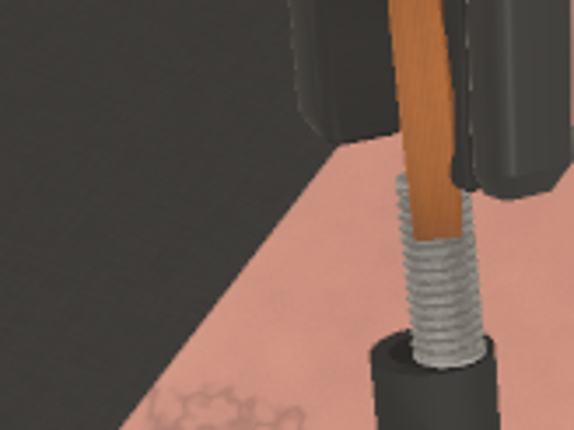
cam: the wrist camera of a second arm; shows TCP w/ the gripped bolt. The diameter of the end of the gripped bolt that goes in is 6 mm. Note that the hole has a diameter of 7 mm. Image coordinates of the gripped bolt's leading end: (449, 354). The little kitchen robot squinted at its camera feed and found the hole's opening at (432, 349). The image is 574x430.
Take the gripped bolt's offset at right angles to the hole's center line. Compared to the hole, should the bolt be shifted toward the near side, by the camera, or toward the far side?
Toward the far side, 2.0 mm.
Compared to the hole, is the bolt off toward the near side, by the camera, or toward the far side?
Toward the near side, 2.0 mm.
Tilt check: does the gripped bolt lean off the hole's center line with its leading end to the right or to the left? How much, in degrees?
Right, 1°
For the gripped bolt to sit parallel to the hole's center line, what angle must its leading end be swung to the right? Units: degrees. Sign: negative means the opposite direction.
-1
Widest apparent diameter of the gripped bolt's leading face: 73 px
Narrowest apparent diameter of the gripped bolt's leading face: 26 px
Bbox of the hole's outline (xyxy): [389, 332, 475, 366]
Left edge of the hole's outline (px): (388, 352)
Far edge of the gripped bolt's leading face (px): (448, 341)
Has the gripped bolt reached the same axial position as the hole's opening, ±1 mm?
Yes
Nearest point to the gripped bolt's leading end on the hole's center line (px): (431, 346)
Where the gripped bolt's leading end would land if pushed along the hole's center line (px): (450, 357)
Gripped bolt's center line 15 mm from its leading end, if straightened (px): (435, 173)
